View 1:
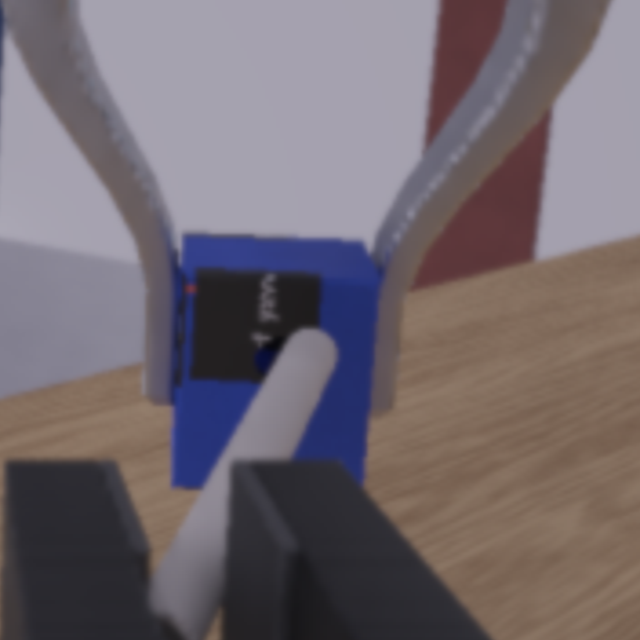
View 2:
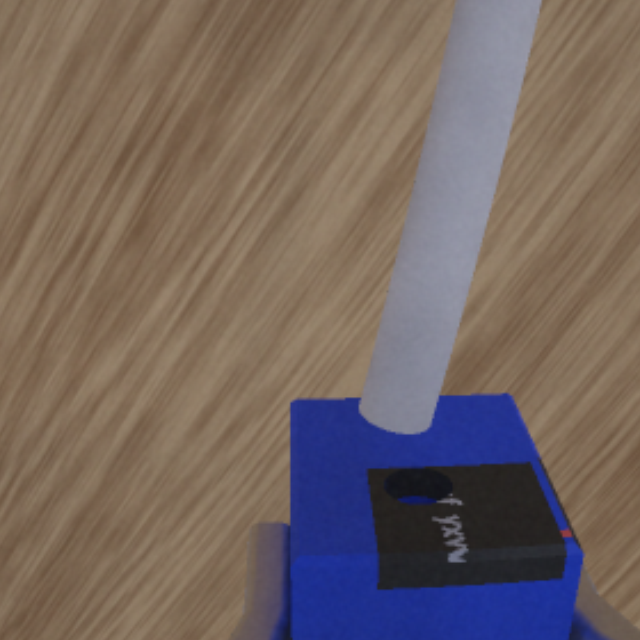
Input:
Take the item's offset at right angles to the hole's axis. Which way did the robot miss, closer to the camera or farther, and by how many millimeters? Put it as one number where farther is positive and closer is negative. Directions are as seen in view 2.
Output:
-5 mm
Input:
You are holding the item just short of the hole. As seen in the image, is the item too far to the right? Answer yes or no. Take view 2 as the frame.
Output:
No
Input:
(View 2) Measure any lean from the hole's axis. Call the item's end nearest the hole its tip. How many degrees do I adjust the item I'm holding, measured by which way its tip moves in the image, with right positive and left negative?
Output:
12°
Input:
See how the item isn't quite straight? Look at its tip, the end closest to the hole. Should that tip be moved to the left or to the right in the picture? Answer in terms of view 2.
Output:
Right
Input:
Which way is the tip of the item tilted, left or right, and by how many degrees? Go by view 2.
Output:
Left, 12 degrees
